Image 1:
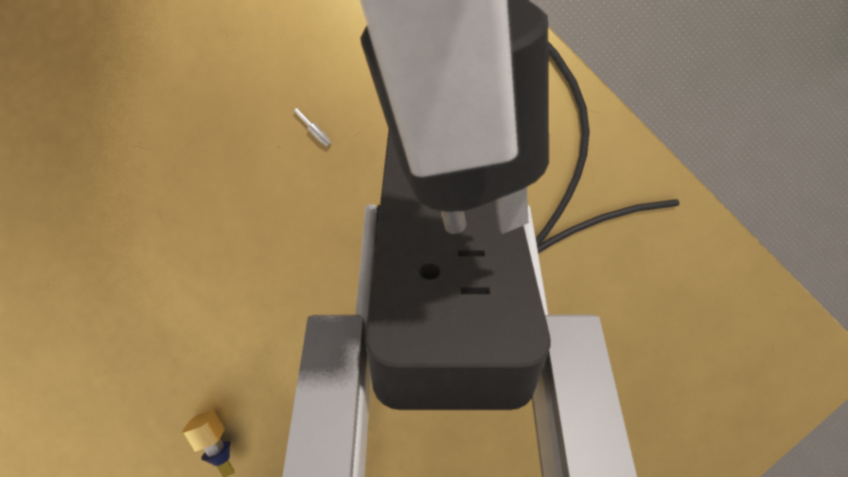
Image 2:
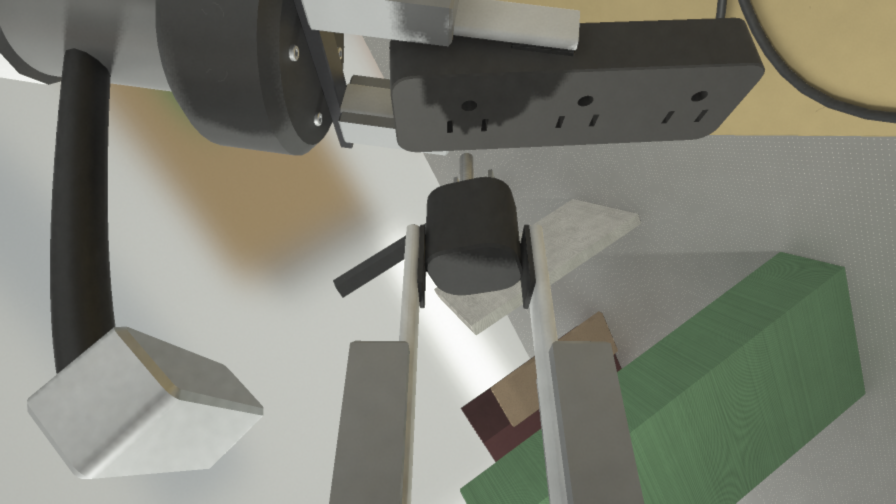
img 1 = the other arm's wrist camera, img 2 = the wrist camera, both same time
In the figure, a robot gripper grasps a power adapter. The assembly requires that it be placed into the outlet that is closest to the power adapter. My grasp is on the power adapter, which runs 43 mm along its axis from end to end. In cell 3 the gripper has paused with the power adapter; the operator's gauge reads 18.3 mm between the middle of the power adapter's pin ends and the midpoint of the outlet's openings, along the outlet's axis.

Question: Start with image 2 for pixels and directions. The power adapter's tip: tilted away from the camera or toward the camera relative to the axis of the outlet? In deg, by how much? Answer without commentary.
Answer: away, 13 deg

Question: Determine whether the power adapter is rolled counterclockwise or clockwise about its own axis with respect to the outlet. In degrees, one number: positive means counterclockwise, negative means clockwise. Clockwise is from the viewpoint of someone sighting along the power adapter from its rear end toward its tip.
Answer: 18

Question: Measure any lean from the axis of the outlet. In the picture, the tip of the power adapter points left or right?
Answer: right

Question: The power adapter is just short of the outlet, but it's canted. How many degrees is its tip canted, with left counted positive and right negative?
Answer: -3°

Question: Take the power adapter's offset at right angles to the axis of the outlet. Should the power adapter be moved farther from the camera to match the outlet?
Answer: No

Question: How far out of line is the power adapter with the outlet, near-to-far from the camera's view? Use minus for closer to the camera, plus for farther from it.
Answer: +5.2 mm
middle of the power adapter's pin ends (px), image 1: (480, 217)
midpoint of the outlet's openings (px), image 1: (453, 271)
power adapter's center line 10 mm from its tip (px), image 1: (474, 184)
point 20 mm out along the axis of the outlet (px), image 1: (457, 210)
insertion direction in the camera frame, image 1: [0.00, 0.72, 0.69]
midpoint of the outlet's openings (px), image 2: (468, 117)
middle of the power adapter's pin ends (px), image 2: (470, 168)
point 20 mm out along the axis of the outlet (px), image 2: (473, 164)
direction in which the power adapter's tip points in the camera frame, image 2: [0.00, -0.82, 0.57]
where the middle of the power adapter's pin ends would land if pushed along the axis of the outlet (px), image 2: (466, 126)
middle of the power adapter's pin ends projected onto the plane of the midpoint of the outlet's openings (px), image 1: (473, 272)
